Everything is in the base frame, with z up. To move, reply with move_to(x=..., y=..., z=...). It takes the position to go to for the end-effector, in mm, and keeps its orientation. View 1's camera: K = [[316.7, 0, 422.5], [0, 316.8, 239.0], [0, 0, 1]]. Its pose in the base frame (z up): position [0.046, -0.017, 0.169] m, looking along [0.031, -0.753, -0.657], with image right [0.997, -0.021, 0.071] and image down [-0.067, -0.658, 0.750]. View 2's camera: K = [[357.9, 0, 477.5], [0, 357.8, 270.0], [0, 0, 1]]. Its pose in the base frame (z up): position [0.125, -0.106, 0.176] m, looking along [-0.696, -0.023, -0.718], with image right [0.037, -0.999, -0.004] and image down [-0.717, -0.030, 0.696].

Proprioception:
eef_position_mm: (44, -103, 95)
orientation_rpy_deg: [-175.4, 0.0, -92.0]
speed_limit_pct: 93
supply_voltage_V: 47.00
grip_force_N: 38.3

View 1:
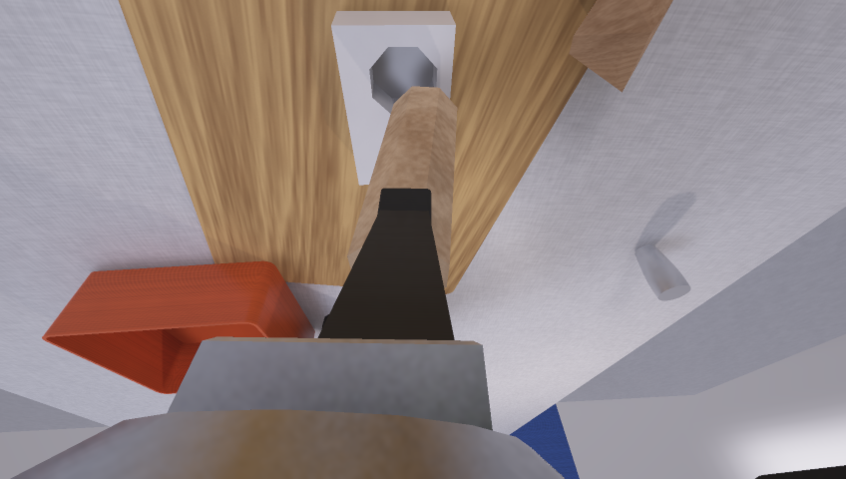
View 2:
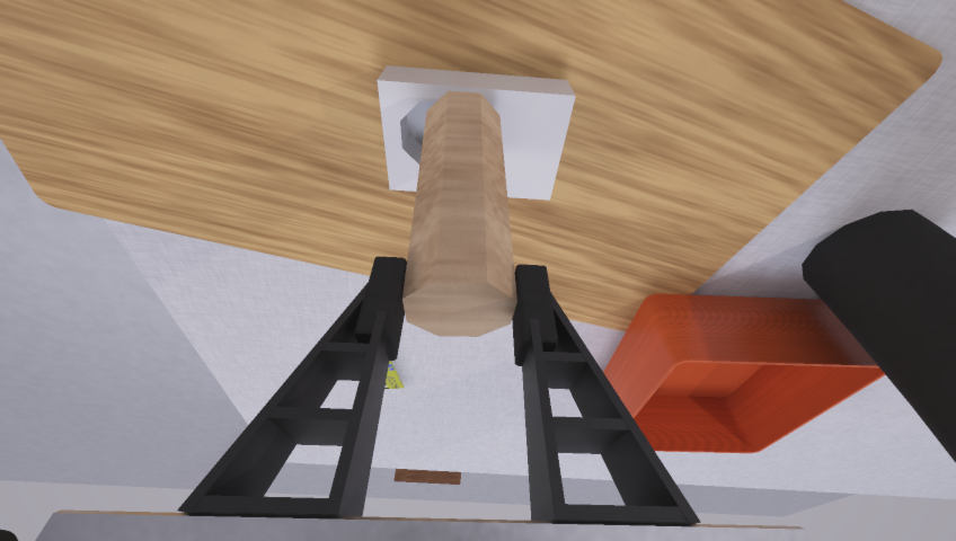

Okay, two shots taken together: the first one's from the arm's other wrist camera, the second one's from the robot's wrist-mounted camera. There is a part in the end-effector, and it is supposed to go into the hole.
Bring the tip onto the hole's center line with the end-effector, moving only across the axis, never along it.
move_to(x=34, y=-89, z=95)

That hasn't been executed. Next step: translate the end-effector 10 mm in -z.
move_to(x=44, y=-103, z=85)
